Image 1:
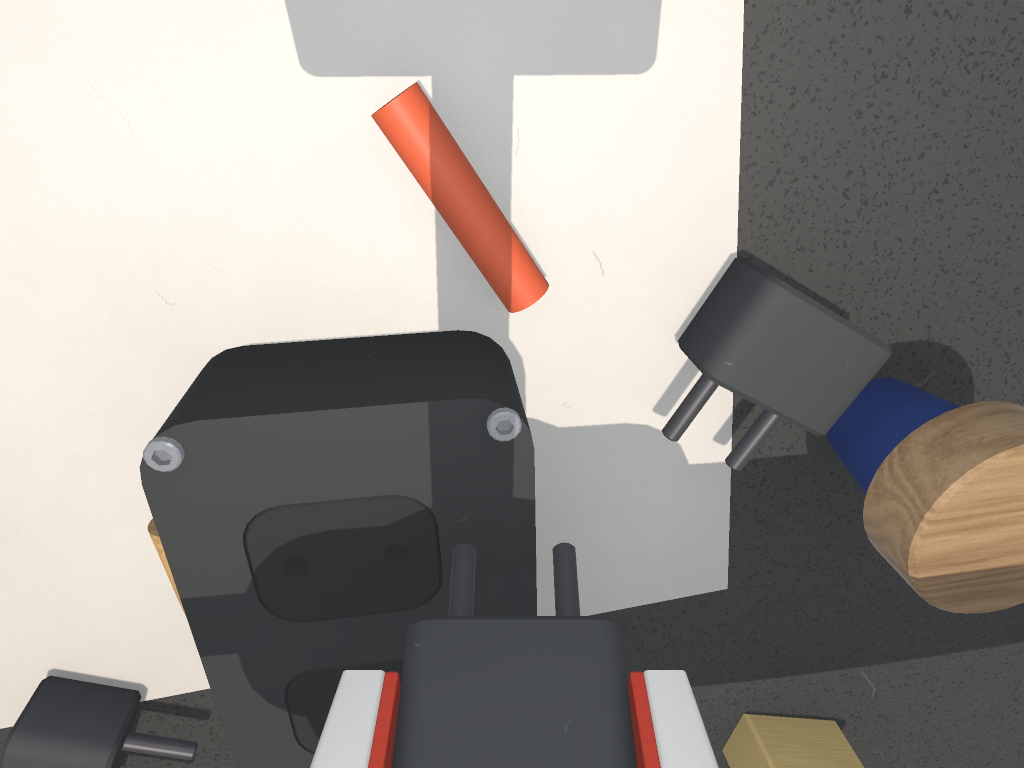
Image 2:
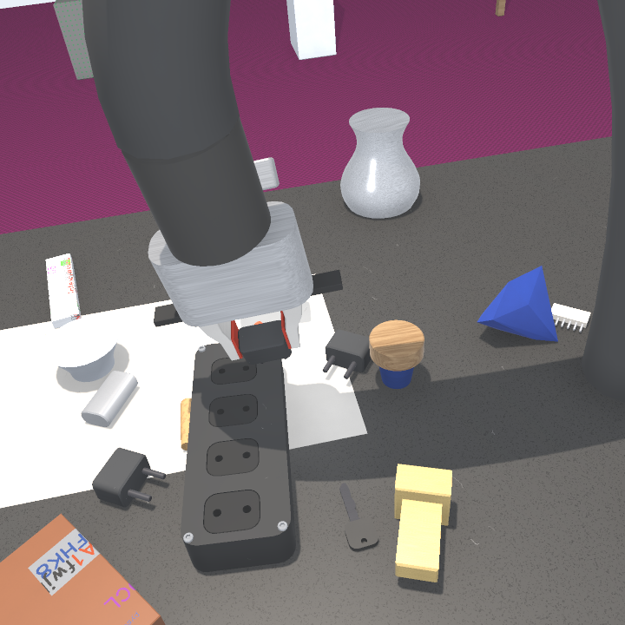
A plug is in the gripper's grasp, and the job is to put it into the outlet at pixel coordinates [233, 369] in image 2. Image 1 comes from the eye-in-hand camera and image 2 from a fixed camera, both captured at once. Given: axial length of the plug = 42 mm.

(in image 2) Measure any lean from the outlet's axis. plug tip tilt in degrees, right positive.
9.6

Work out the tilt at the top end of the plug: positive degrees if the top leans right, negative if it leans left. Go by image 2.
-9.6°

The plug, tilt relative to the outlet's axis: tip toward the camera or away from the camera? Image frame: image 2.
away

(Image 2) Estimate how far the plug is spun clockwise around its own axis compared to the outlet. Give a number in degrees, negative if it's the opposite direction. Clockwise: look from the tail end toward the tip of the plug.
0.3

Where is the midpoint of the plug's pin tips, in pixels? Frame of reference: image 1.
[514, 547]

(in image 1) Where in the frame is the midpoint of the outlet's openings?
[346, 561]

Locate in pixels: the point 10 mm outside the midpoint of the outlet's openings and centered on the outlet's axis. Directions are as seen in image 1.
[340, 599]

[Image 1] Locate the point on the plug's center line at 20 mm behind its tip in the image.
[514, 652]

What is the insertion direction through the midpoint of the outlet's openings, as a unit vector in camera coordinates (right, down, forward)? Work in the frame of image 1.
[-0.13, -0.44, 0.89]

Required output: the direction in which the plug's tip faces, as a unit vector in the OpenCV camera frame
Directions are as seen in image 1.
[0.00, -0.72, 0.70]

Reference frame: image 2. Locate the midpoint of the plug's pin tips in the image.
[273, 359]

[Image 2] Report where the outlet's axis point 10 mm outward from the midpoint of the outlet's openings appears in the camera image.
[231, 360]

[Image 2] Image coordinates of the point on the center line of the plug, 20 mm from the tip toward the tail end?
[267, 348]

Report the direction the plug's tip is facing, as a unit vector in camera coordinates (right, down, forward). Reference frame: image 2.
[0.17, 0.49, 0.86]

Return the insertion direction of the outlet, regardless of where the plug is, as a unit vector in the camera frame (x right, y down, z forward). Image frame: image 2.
[0.08, 0.77, 0.64]

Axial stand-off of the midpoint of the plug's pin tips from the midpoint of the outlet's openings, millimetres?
3.8 mm

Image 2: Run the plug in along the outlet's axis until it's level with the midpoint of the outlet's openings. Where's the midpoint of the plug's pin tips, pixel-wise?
[274, 362]

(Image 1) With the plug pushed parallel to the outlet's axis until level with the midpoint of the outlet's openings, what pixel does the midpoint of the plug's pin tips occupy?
[511, 534]
